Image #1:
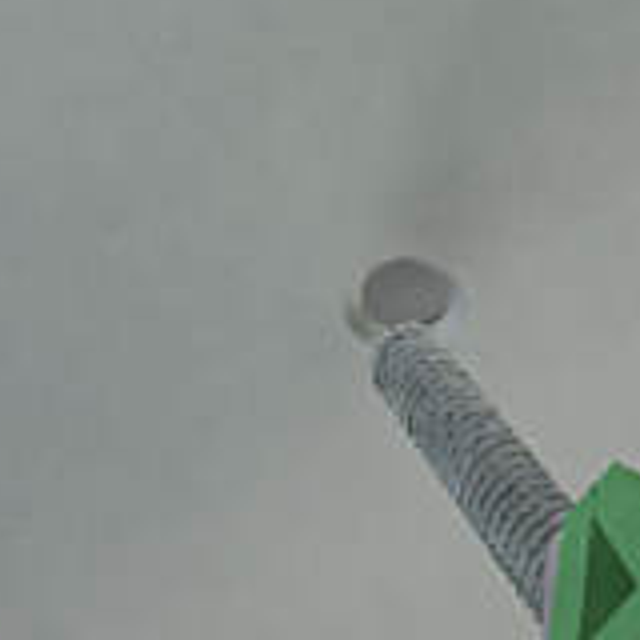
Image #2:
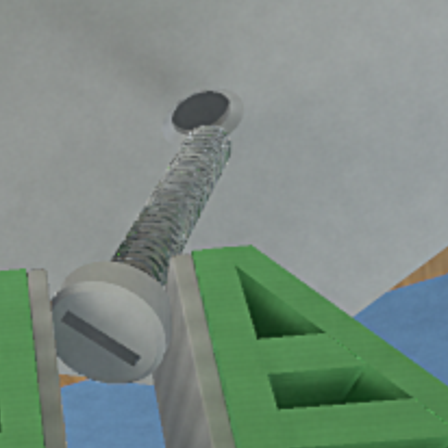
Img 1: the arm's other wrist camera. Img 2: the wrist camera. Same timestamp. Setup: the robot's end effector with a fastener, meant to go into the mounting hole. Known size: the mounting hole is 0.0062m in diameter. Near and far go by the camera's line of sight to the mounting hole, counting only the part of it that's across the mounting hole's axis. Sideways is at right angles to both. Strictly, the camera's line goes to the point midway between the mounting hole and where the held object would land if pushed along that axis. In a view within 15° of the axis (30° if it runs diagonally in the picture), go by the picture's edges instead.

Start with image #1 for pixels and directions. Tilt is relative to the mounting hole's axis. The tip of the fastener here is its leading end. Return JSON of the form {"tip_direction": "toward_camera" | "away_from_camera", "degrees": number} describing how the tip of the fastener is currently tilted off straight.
{"tip_direction": "away_from_camera", "degrees": 18}

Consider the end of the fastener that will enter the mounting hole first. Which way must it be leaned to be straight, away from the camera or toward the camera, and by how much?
Toward the camera, 18°

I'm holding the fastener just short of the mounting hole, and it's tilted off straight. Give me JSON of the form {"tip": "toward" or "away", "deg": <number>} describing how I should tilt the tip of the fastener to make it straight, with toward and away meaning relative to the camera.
{"tip": "toward", "deg": 18}

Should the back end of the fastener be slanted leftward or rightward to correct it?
It should be slanted leftward.

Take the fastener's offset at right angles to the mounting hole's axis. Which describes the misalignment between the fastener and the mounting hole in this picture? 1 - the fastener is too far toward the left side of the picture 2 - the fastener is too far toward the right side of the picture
2

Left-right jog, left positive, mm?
0.6 mm

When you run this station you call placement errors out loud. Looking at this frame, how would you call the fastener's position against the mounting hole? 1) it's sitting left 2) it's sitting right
2
